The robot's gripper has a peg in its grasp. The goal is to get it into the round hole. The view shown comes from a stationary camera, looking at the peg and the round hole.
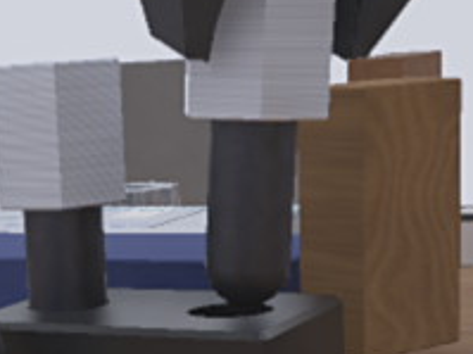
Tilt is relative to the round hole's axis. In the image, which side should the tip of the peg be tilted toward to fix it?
Right
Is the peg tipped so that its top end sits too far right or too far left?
right
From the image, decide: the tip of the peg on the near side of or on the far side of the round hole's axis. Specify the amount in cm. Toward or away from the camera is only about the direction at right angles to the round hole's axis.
Hard to tell from this view: somewhere between 0.60 cm to the near side and 0.70 cm to the far side. A closer look or another angle would help.
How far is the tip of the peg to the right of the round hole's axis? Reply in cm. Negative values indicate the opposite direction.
0.33
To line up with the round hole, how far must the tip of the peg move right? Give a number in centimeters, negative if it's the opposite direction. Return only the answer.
-0.33
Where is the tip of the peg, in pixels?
[245, 305]
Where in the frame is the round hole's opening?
[230, 310]
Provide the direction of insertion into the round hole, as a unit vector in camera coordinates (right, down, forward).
[0.07, 0.96, 0.27]
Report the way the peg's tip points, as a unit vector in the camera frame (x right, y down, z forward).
[-0.01, 0.96, 0.28]
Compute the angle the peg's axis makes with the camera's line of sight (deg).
80.2°
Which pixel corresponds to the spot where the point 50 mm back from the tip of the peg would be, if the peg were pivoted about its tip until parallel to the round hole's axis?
[238, 68]
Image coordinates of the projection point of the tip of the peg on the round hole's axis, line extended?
[230, 303]
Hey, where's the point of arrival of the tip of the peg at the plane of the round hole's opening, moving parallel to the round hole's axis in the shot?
[245, 312]
